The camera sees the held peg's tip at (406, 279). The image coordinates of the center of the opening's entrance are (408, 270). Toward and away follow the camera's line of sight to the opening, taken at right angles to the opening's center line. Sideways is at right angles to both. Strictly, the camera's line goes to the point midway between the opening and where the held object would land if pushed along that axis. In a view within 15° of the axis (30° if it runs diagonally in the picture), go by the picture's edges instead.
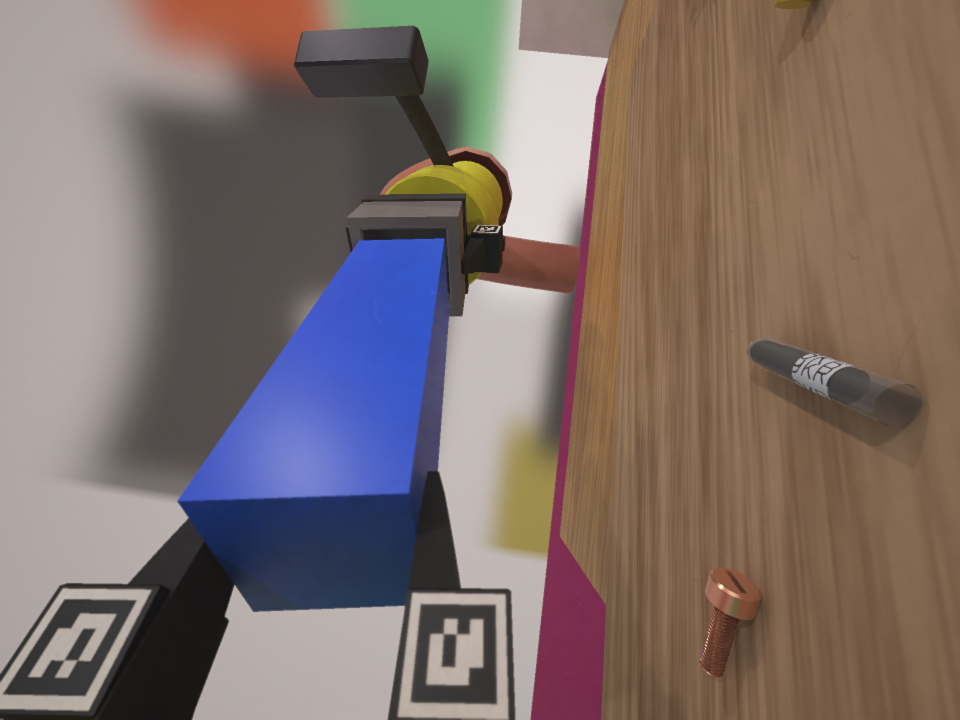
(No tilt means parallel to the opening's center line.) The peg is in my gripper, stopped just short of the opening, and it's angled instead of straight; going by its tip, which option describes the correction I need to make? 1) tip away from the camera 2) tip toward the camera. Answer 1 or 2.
2

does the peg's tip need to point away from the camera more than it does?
no

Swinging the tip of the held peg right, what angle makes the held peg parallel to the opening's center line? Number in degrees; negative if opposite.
3

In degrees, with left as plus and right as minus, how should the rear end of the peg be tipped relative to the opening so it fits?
+3°

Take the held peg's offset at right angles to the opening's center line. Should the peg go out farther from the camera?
Yes
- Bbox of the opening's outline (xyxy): [361, 229, 450, 306]
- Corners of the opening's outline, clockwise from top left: (361, 230), (445, 229), (450, 306), (375, 306)
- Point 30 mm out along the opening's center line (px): (397, 293)
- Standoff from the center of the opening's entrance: 23.9 mm
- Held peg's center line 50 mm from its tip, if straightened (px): (384, 330)
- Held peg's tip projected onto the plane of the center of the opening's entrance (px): (414, 261)
